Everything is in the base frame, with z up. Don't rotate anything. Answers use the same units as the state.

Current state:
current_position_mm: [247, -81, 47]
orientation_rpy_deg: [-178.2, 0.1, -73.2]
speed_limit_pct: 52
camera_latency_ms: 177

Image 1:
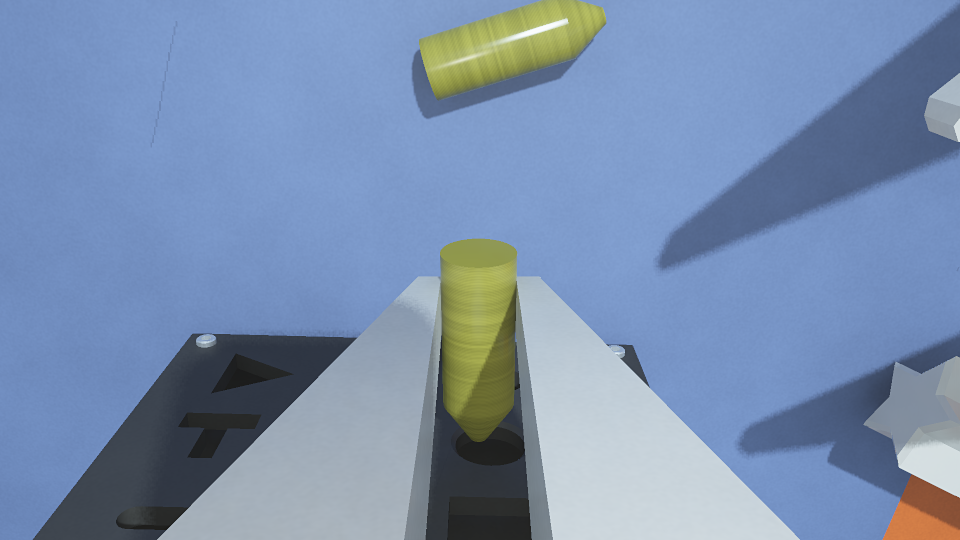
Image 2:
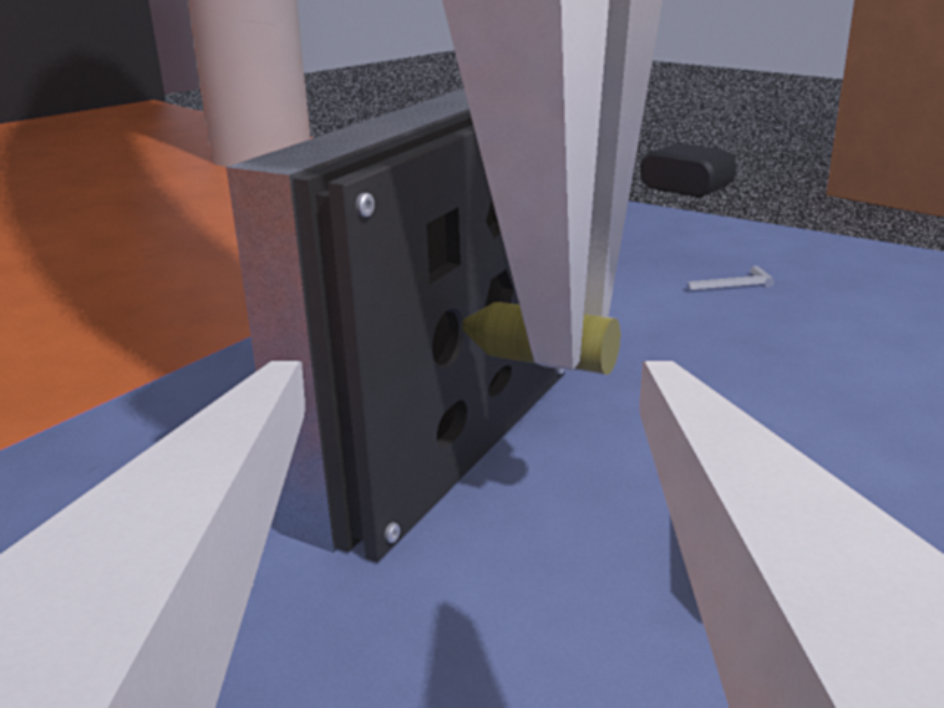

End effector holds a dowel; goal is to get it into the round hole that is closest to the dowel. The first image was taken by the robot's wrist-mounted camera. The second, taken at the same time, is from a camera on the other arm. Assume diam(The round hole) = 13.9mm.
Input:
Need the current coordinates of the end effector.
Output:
[247, -81, 47]

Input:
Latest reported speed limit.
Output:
52%
